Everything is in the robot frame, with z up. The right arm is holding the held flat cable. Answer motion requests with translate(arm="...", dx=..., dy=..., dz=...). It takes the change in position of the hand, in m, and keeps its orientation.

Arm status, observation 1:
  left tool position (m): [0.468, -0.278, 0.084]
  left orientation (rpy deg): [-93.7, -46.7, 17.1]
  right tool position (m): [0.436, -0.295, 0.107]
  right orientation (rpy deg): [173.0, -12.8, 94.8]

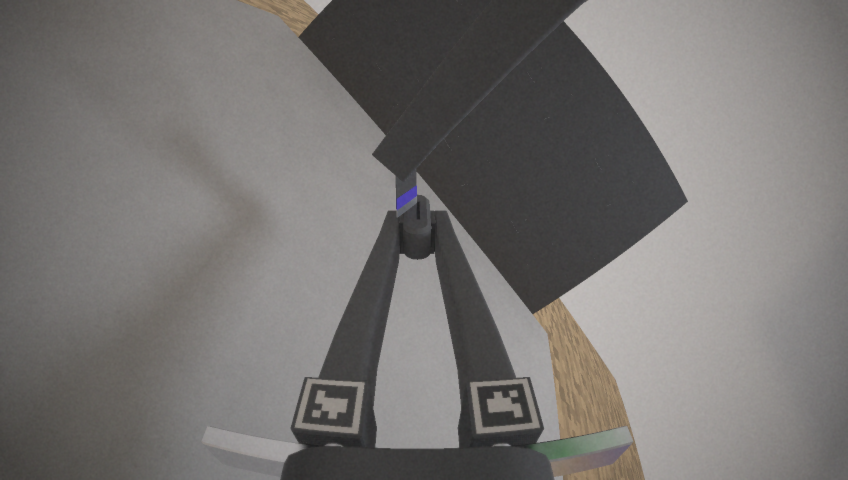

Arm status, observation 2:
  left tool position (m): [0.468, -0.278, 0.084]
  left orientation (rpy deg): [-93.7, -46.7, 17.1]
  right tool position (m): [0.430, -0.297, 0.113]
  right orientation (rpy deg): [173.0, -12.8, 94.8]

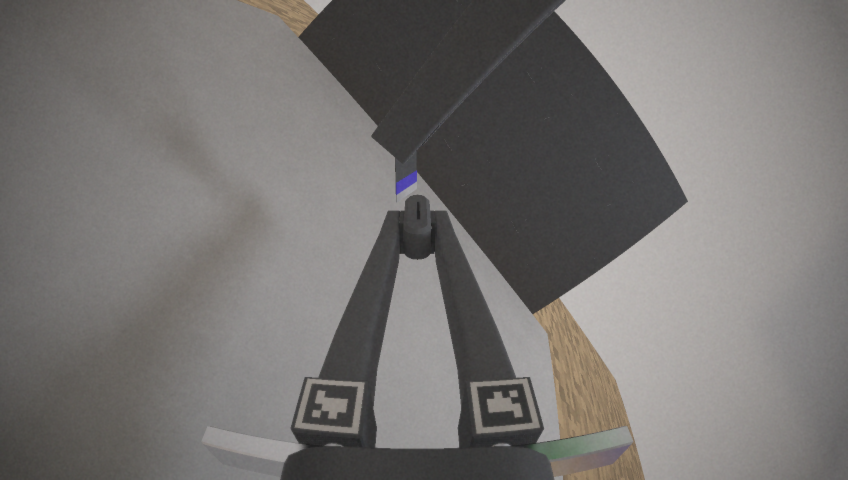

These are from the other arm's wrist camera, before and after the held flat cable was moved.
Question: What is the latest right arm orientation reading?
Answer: [173.0, -12.8, 94.8]
